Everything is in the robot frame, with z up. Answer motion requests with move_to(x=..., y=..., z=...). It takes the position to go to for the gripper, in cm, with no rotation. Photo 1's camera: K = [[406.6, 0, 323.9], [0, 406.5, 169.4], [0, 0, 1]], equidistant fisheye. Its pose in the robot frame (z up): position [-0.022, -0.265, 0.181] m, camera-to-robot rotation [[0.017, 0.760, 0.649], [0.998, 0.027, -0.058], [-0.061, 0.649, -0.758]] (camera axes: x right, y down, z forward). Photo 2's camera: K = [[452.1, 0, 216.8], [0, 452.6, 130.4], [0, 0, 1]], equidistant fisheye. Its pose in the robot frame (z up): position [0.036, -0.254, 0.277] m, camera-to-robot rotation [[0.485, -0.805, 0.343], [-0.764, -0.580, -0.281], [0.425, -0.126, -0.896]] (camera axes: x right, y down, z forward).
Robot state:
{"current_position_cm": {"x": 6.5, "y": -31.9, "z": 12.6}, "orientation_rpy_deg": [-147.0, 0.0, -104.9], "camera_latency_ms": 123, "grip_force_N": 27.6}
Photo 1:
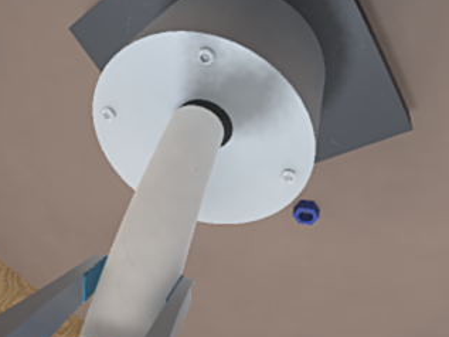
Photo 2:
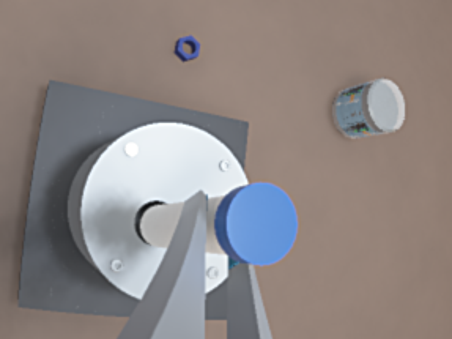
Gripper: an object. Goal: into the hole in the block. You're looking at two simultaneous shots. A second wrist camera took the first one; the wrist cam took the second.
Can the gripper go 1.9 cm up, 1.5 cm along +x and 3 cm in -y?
move_to(x=8.0, y=-34.9, z=14.5)
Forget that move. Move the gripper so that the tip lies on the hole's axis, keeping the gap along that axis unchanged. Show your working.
Now at {"x": 6.5, "y": -31.9, "z": 12.6}
Move by {"x": 0.0, "y": 0.2, "z": 0.0}
x: 6.5 + 0.0 = 6.5
y: -31.9 + 0.2 = -31.7
z: 12.6 + 0.0 = 12.6
Final answer: move_to(x=6.5, y=-31.7, z=12.6)
